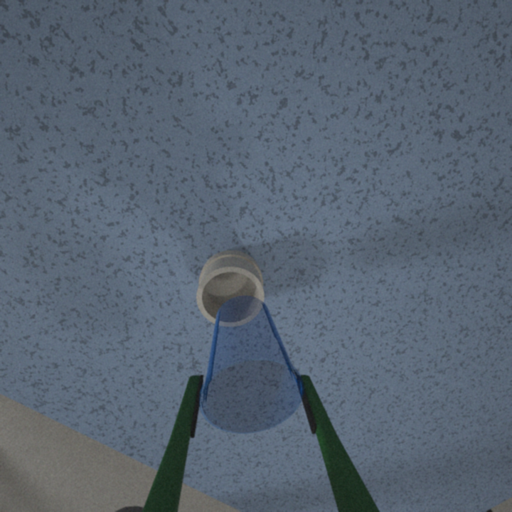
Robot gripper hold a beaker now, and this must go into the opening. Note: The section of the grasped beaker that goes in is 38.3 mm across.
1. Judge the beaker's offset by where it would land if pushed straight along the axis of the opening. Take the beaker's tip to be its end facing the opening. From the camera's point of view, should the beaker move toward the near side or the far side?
Toward the near side.
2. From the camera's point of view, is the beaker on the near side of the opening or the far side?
The far side.
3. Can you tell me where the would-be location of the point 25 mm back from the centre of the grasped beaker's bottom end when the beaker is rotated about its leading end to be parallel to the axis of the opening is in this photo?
(244, 343)
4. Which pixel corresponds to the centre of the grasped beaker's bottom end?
(243, 318)
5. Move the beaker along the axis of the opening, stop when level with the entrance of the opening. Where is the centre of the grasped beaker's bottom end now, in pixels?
(242, 300)
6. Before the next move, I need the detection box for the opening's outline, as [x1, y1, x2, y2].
[201, 272, 258, 322]
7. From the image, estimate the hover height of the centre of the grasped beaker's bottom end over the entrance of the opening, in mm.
26.3
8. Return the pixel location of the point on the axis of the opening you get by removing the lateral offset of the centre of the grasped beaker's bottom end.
(230, 316)
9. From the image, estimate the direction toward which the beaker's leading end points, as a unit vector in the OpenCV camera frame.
[-0.13, -0.36, 0.93]
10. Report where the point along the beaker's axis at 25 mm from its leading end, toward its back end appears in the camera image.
(246, 344)
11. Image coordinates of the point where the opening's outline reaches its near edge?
(230, 272)
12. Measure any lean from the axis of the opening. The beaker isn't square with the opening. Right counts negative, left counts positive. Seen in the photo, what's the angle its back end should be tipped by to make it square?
2°
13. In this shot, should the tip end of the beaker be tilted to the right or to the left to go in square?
It should be tilted to the right.
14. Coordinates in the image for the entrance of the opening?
(230, 298)
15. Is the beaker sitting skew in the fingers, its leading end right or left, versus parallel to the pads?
Left
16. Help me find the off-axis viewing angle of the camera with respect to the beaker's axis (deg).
37
